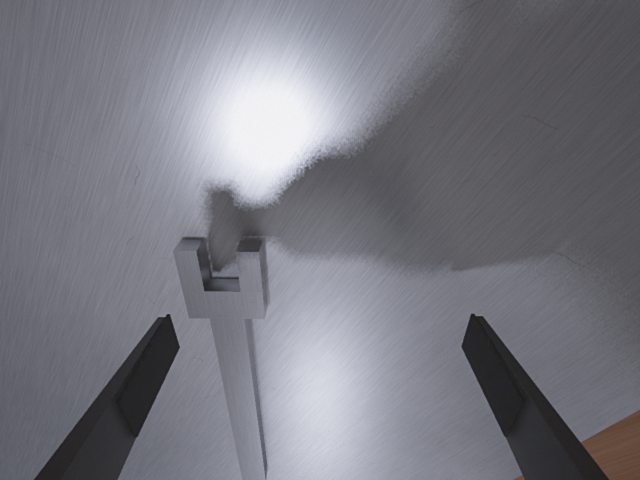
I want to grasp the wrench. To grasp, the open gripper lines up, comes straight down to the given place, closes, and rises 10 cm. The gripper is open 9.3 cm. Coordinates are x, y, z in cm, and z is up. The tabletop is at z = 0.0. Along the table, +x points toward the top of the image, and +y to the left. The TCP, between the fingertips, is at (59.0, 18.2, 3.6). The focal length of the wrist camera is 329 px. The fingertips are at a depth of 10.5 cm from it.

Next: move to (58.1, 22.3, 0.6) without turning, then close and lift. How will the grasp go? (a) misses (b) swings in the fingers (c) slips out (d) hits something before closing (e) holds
e

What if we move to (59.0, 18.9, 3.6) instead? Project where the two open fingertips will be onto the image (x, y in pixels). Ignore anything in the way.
(151, 330) and (441, 330)

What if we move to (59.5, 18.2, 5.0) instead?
(152, 355) and (489, 354)

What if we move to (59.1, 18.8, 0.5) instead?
(189, 271) and (420, 271)

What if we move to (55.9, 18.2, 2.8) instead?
(200, 373) and (440, 373)

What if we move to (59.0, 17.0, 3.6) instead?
(212, 330) and (502, 330)

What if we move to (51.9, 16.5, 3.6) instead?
(251, 452) and (468, 451)

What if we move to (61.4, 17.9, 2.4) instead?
(181, 247) and (475, 246)
